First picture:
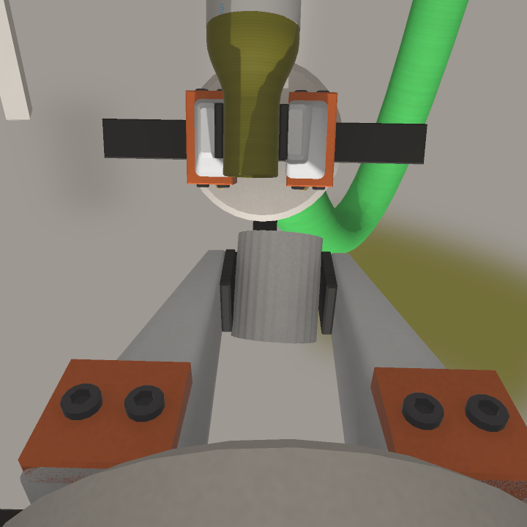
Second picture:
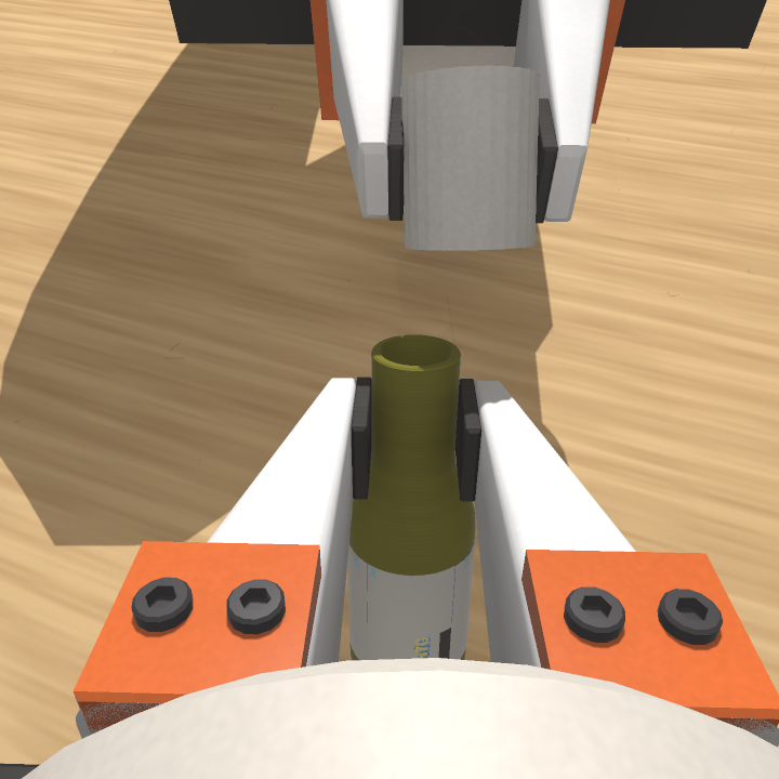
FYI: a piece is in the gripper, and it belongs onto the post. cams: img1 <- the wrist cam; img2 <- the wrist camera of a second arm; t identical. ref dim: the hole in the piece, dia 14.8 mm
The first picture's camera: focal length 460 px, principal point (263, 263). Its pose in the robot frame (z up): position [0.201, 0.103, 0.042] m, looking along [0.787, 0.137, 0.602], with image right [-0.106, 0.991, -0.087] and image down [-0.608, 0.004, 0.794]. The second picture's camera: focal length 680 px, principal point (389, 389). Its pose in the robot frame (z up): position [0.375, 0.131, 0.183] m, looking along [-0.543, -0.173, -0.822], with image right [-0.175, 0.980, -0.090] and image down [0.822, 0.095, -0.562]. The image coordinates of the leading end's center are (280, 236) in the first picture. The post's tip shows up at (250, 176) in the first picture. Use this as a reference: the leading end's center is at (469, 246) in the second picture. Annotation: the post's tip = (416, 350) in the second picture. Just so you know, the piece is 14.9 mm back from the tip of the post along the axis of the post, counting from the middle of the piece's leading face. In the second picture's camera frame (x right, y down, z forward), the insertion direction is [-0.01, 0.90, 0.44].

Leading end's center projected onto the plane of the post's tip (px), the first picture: (282, 175)
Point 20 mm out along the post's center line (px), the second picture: (419, 225)
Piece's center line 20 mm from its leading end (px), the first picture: (275, 317)
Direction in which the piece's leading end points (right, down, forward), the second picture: [0.03, 0.96, 0.26]
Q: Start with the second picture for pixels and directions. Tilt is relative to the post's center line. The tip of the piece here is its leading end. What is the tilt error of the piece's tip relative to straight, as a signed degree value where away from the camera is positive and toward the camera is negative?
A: -11.0°
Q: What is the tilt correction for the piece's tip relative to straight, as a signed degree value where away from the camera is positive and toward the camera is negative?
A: +11.0°
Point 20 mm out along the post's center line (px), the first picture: (249, 252)
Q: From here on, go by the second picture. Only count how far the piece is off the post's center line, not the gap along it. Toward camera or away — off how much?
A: 9.0 mm away from the camera.
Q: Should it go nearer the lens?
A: Yes
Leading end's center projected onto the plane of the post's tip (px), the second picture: (464, 332)
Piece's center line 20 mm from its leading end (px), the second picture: (469, 113)
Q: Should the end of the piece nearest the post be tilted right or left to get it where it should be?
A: left
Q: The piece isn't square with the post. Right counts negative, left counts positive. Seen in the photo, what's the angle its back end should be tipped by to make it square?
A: -3.0°
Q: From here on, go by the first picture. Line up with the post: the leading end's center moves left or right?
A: Left
